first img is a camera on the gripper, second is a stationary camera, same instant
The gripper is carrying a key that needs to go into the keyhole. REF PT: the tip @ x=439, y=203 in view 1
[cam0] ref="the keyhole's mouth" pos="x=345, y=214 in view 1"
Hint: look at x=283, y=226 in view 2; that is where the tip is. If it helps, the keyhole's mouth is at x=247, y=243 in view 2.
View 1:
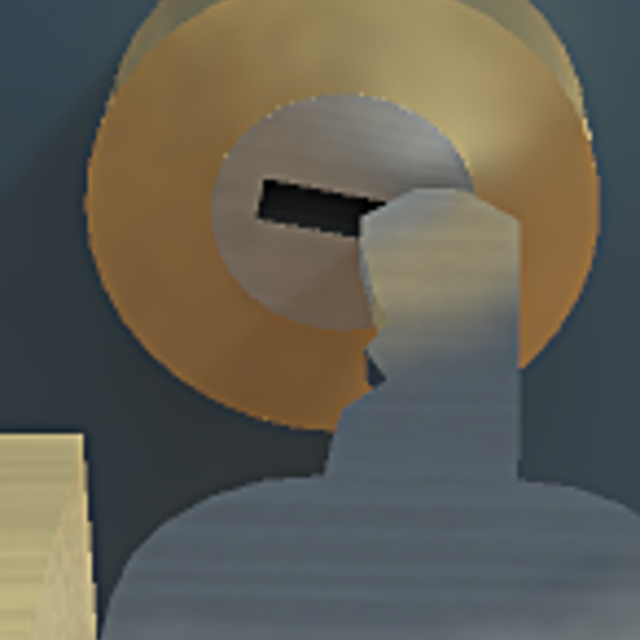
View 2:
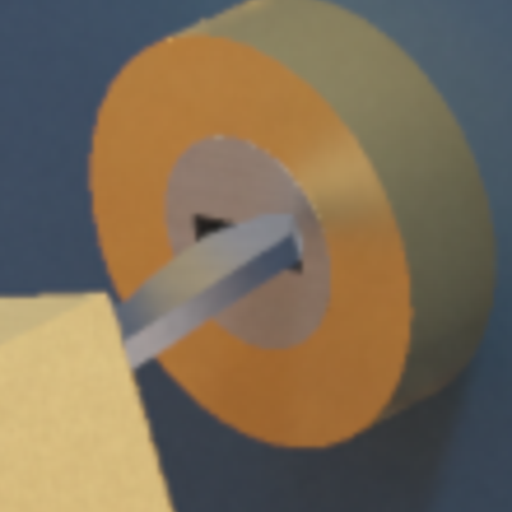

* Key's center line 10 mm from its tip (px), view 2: x=177, y=295
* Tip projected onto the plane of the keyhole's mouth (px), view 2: x=296, y=220
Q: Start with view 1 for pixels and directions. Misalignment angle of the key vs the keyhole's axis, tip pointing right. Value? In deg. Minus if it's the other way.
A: +3
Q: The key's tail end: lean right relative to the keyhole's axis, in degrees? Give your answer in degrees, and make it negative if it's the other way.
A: -3
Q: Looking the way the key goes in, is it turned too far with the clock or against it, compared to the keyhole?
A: Against it
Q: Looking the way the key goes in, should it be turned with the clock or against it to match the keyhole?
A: With it
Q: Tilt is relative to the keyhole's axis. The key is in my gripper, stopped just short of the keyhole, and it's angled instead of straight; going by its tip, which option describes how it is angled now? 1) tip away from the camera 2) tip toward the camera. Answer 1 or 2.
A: 2
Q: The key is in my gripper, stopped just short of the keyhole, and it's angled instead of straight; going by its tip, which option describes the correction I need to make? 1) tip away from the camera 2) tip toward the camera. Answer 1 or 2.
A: 1
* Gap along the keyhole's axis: 1.3 mm
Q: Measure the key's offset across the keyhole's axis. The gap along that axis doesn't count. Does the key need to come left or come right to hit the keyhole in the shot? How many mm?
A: Left, 5.2 mm
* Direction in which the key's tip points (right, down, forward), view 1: [-0.01, -0.50, 0.87]
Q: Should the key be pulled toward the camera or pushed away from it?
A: pushed
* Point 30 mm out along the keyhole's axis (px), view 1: x=325, y=534
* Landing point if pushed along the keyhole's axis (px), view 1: x=438, y=193
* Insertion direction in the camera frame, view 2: [0.69, -0.37, 0.62]
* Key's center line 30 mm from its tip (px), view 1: x=413, y=584
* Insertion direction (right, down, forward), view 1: [-0.06, -0.40, 0.91]
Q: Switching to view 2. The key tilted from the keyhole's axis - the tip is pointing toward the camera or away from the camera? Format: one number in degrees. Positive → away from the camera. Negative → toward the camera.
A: -4
